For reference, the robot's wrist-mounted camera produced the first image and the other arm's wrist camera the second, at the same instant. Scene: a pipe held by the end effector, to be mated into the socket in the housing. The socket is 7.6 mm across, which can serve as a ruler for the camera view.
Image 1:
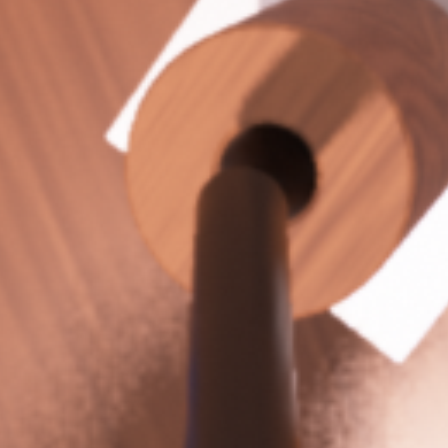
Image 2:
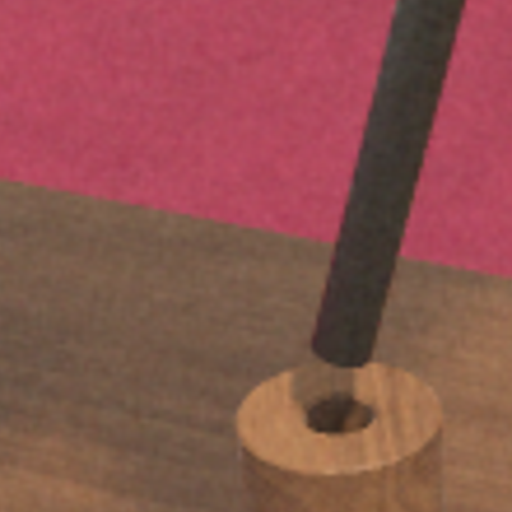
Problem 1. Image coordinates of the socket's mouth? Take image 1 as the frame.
(266,175)
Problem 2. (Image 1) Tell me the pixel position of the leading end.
(241,210)
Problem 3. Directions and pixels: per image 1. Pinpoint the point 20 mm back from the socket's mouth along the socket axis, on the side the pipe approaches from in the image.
(201,225)
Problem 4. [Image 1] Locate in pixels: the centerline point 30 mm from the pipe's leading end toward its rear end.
(241,384)
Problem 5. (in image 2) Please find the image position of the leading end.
(341,351)
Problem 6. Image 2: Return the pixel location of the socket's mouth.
(338,413)
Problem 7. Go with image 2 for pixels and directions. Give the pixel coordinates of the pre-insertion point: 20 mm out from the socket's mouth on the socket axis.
(326,248)
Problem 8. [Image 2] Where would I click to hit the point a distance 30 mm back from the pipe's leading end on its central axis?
(407,93)
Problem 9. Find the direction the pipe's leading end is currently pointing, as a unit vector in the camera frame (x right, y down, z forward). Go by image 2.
[-0.25, 0.80, 0.55]
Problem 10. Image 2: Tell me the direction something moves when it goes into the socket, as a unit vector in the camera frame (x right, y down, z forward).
[0.02, 0.80, 0.59]
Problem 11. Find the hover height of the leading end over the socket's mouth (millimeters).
8 mm
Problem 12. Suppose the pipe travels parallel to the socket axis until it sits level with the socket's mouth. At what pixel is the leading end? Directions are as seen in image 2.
(345,417)
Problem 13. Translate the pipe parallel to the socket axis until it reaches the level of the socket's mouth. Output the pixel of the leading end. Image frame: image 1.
(266,190)
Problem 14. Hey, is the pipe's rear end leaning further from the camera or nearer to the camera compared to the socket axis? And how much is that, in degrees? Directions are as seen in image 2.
Further, 0.6°
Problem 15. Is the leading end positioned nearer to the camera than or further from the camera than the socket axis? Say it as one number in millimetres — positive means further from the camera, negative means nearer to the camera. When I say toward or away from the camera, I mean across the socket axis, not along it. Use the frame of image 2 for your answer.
-1
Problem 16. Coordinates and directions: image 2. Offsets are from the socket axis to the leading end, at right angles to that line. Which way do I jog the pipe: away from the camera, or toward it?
away
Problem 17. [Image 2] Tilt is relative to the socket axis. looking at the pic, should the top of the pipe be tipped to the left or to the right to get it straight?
left
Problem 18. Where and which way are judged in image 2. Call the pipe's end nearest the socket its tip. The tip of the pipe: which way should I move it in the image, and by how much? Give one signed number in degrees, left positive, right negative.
-16.1°
